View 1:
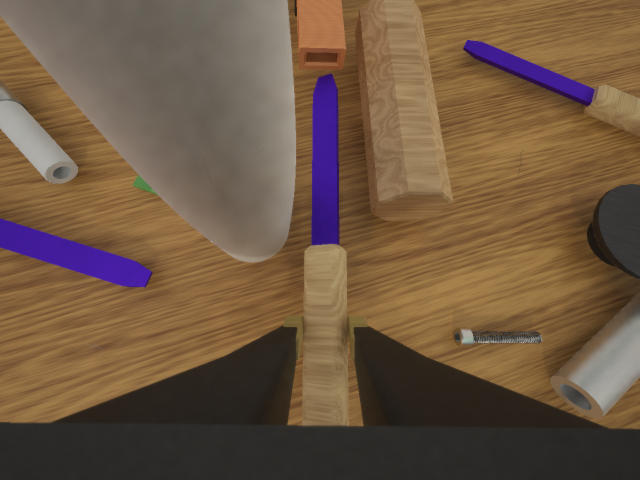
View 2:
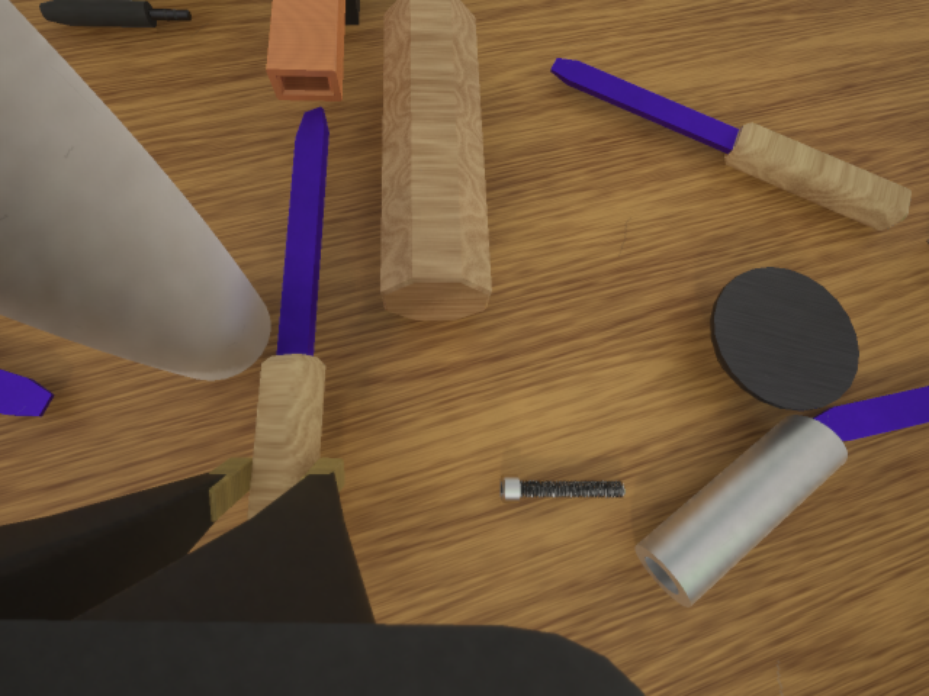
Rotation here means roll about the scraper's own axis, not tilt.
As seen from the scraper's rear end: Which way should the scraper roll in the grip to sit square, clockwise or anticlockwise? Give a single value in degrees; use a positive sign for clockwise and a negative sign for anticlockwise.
23

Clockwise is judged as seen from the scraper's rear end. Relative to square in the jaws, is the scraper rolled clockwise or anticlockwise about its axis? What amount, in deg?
23° anticlockwise

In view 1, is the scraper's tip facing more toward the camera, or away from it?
Away
